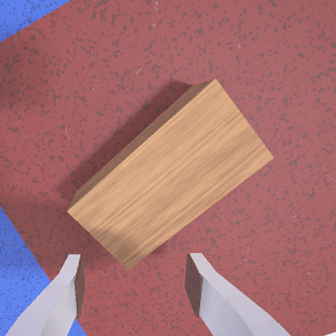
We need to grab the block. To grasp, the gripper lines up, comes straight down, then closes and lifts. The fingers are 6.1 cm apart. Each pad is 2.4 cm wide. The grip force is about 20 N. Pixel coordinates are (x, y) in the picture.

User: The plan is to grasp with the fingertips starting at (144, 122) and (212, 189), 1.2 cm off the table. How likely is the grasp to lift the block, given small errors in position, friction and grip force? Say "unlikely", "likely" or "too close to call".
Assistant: likely
